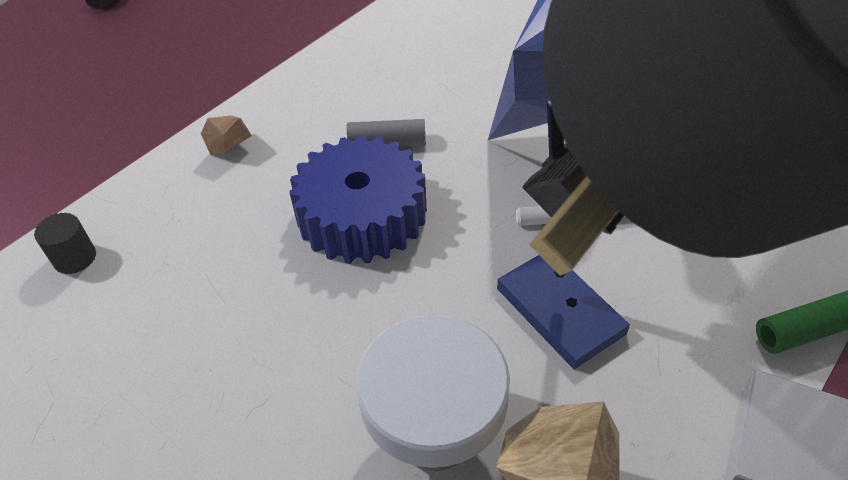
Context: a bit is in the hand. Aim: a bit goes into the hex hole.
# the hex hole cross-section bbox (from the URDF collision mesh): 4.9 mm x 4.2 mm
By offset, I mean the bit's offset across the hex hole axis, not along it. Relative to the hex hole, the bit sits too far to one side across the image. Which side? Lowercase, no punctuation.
left

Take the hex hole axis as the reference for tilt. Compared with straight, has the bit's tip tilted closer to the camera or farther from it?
Farther from the camera.

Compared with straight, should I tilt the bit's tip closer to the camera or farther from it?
Closer to the camera.

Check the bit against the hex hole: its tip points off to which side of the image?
Right

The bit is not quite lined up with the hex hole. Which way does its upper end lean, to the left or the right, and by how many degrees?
To the left, 7°

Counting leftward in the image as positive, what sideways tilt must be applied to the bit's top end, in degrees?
-7°

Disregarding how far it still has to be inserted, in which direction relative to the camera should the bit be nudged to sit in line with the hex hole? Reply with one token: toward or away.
toward

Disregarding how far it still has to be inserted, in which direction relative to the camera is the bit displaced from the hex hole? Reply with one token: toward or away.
away

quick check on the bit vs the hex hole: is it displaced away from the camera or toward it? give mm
away from the camera, 3.0 mm

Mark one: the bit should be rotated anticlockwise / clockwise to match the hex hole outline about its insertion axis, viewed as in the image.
clockwise

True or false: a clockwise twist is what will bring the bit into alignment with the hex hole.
True
